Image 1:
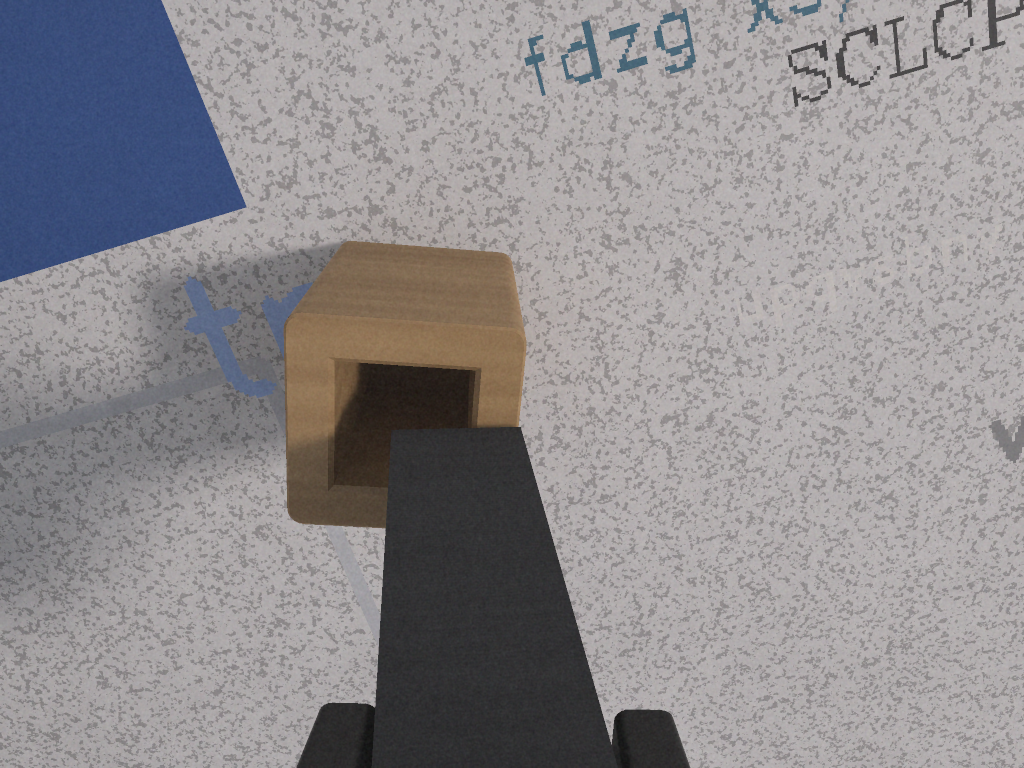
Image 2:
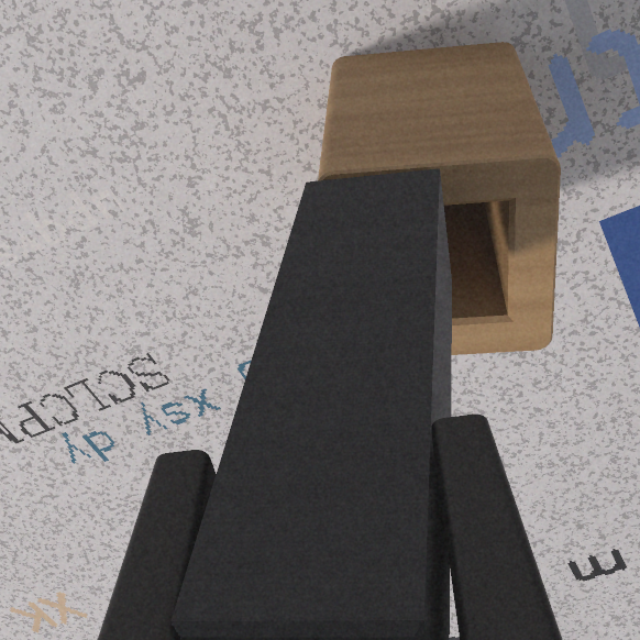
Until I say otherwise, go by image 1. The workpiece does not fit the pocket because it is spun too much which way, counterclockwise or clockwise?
counterclockwise
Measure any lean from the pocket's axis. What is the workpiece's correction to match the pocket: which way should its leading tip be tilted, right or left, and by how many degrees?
Right, 4 degrees
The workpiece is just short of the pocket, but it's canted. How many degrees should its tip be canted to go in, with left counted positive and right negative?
-4°
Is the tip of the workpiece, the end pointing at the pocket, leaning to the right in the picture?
No
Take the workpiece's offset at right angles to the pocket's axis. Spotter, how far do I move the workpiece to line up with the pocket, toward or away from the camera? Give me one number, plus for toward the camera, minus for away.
+7.2 mm
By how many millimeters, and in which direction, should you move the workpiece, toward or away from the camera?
7.2 mm toward the camera
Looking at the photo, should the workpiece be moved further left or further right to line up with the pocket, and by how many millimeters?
Further left, 9.1 mm
